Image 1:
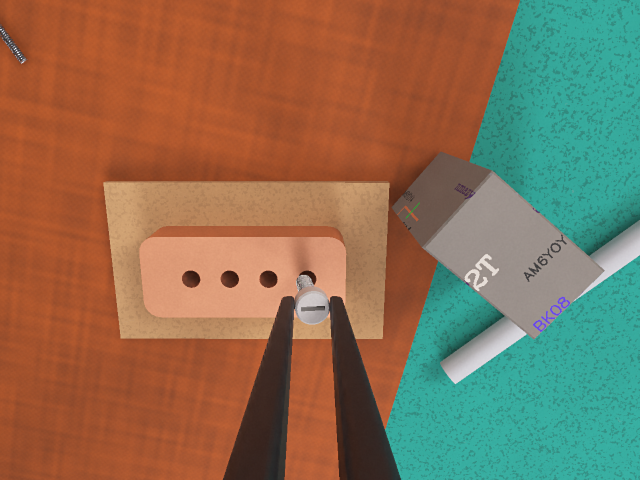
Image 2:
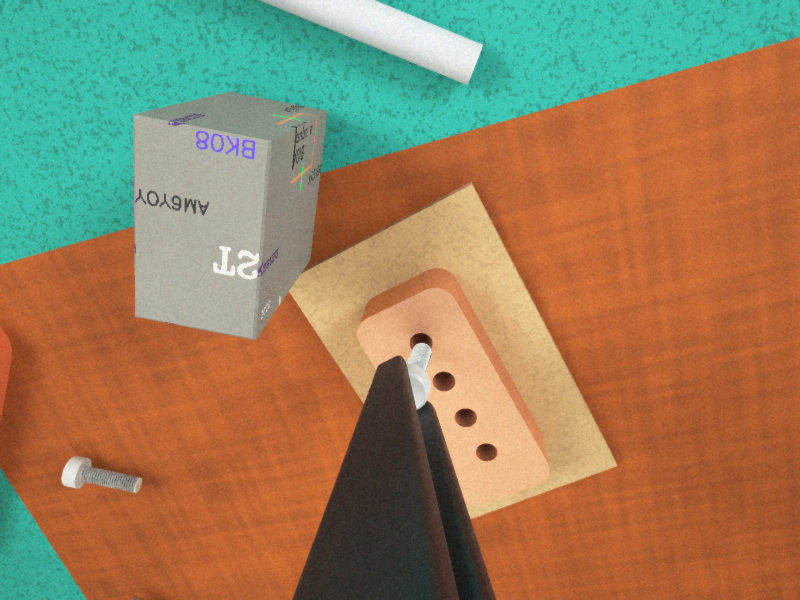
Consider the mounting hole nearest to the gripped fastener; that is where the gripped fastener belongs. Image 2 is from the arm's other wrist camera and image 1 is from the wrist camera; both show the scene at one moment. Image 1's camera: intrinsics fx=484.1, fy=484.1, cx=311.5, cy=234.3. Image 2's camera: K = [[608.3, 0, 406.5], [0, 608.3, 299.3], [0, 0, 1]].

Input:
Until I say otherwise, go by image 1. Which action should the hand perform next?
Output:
Tilt the gripped fastener's rear end 7° left and 3° away from the camera, pivoting on its tip. Shift the gripped fastener 1 mm right. Then slide it straight in.
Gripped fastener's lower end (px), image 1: (303, 282)
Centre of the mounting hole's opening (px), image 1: (307, 279)
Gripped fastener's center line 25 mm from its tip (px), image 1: (312, 306)
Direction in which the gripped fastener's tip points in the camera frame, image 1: [-0.13, -0.22, 0.97]
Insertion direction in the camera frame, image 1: [0.00, -0.26, 0.97]
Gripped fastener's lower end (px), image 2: (422, 351)
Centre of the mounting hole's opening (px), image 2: (421, 343)
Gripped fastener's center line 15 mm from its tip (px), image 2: (413, 373)
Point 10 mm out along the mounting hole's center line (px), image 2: (418, 359)
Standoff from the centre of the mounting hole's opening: 3 mm
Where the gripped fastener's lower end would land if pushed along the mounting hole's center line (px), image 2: (422, 347)
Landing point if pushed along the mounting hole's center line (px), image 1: (303, 279)
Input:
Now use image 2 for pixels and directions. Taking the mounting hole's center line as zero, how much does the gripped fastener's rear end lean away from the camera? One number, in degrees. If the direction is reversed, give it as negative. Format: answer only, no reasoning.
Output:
-5
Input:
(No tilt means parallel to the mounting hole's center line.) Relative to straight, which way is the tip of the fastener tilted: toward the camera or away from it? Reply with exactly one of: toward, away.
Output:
away
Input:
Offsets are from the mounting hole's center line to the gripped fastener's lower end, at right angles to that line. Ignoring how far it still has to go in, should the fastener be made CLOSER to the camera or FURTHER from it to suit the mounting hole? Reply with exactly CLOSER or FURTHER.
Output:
CLOSER
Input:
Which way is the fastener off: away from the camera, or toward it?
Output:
away
